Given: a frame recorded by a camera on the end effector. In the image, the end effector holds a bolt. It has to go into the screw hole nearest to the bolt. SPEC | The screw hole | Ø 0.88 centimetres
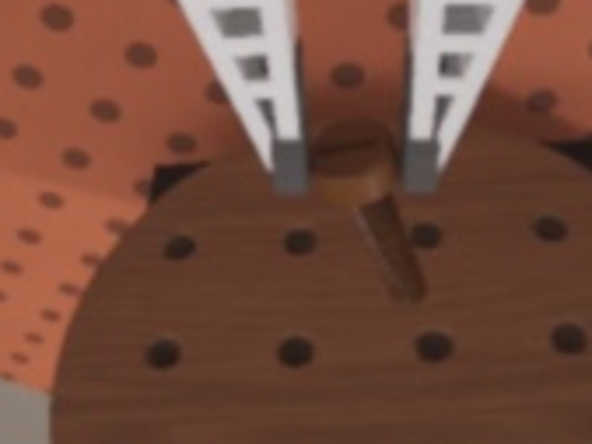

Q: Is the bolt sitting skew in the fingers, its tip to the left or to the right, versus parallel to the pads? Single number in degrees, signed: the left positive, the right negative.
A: -15.6
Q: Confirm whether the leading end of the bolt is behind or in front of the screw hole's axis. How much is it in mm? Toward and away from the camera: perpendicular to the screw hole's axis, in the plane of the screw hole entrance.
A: 0.7 mm in front
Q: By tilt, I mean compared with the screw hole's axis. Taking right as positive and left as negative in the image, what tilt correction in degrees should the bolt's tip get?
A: -11.7°
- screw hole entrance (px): [433, 343]
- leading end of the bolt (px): [409, 292]
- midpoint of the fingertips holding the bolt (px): [355, 172]
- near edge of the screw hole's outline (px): [433, 360]
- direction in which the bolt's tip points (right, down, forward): [0.35, 0.58, 0.73]
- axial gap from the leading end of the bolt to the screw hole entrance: 23.5 mm
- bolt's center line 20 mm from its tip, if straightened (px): [408, 235]
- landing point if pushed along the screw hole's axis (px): [410, 346]
